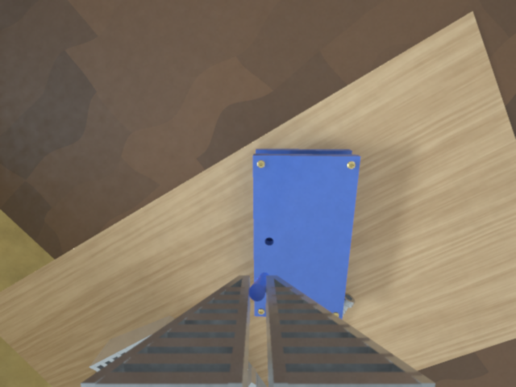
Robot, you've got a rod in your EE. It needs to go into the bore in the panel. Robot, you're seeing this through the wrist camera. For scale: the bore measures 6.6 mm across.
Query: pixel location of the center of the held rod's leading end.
[264, 278]
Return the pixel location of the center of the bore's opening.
[269, 241]
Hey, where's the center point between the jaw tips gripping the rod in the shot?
[257, 293]
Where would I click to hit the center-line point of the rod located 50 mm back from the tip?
[258, 290]
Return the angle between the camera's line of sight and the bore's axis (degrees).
28°
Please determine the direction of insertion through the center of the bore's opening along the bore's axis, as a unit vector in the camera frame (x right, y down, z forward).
[0.07, -0.31, 0.95]
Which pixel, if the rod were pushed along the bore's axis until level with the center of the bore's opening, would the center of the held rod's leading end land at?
[267, 239]
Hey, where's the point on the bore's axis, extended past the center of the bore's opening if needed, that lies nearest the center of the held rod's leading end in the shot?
[266, 280]
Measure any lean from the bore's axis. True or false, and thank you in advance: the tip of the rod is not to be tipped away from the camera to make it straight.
True
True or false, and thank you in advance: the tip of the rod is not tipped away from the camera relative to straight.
False
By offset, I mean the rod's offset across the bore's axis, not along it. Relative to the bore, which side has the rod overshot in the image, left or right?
Left
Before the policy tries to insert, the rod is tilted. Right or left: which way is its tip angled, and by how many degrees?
Right, 2 degrees
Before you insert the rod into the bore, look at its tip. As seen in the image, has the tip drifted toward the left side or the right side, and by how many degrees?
The right side, 2 degrees
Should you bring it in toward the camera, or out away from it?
Out away from it
